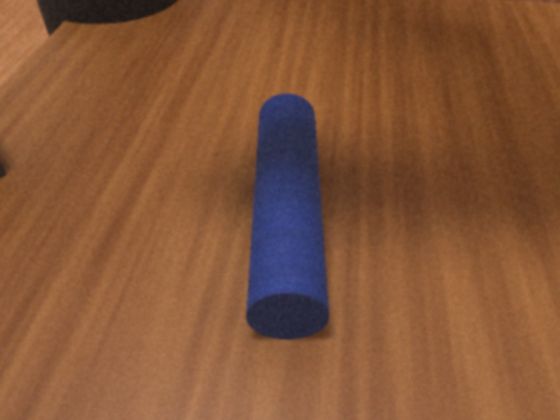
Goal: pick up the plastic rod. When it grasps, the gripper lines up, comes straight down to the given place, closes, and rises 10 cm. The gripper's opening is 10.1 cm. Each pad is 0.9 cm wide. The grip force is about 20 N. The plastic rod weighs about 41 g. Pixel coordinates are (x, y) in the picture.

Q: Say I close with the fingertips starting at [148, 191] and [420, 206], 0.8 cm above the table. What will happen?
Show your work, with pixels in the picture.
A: Way in: clear.
The fingers overlap it by 1.7 cm from their tips.
Width at the pads: 2.4 cm
Once gripped, the pads press on it head-on.
Weight: about 41 g
Center of mass: [287, 198], 0.5 cm horizontally from the middle of where it's gripped
The pads can hold that.
Answer: It's held firmly, and lifts cleanly.
